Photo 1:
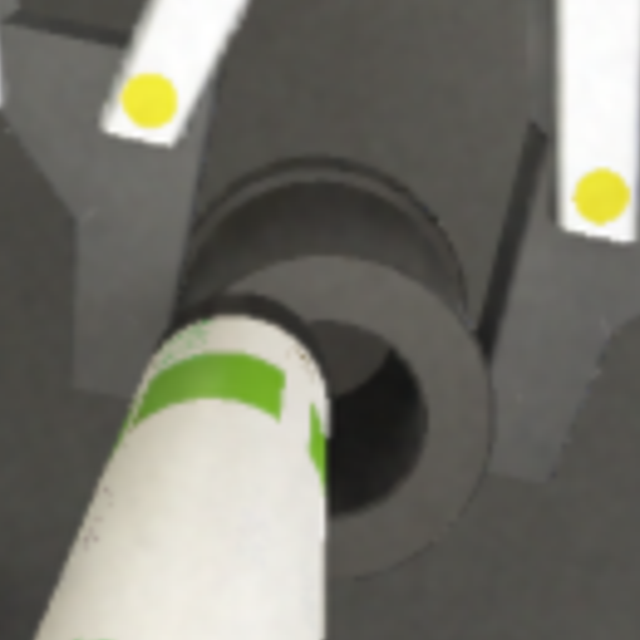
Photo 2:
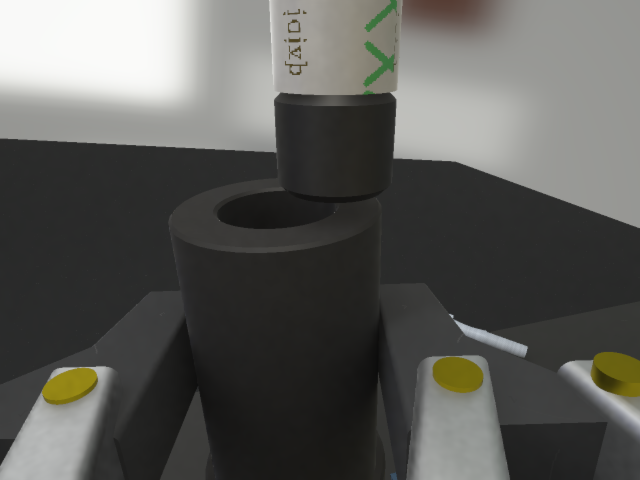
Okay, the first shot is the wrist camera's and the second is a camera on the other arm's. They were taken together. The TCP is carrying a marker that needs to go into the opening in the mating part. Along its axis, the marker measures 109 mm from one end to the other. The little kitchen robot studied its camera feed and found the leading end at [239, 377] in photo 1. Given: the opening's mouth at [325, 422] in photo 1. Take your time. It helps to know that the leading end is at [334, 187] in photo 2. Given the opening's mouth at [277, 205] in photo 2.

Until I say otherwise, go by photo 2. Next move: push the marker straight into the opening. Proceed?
Not yet. Shift the marker 7.0 mm left and 3.0 mm away from the camera. Then push it straight in.
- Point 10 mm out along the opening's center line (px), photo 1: [328, 453]
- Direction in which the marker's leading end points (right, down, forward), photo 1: [0.03, -0.32, 0.95]
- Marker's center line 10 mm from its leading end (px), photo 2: [335, 98]
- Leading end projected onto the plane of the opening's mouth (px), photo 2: [335, 210]
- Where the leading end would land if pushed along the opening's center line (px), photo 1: [240, 370]

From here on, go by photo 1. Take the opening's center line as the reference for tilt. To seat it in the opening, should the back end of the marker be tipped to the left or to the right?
right

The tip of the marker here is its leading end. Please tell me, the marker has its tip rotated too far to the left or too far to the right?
Too far to the right.
